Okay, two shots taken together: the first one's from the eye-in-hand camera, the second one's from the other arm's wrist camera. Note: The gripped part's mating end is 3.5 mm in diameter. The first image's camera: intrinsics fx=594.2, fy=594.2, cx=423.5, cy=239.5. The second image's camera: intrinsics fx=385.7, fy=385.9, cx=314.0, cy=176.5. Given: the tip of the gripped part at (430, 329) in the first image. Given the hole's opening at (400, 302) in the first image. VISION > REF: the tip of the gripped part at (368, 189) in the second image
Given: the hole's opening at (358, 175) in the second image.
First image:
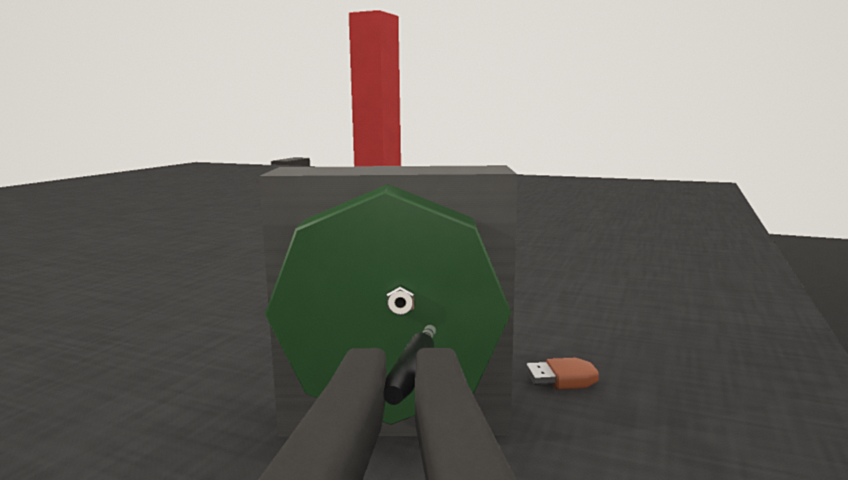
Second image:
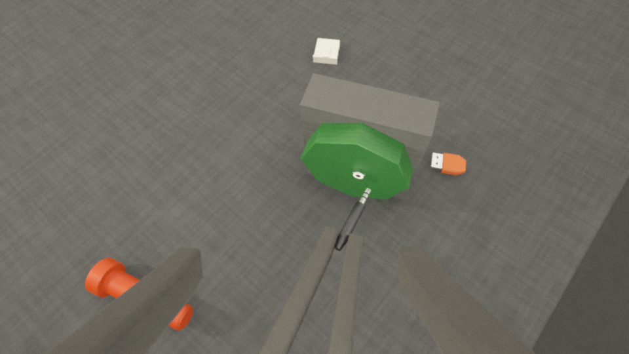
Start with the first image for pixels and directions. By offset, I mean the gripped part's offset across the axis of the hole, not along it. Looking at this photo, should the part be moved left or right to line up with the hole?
It should be moved left.

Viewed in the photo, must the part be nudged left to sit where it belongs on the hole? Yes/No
Yes

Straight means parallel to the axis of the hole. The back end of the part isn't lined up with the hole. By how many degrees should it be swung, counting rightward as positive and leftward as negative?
+10°

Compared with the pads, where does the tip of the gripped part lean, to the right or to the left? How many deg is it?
Right, 10°

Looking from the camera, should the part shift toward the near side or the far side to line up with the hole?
Near side

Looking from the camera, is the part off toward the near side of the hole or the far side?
Far side

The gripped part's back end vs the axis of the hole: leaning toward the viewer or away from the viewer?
Toward

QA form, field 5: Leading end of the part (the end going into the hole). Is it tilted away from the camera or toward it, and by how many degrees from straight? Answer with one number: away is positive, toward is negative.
4°
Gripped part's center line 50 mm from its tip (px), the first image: (393, 395)
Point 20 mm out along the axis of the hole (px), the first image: (397, 325)
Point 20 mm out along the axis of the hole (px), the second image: (350, 201)
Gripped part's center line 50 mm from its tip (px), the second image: (337, 248)
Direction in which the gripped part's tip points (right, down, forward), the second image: [0.47, -0.76, 0.45]
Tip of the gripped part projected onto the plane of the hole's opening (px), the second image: (370, 184)
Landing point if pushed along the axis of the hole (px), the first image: (430, 325)

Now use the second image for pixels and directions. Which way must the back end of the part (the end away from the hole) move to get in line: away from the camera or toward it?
Away from the camera

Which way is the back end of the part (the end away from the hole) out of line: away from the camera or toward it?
Toward it
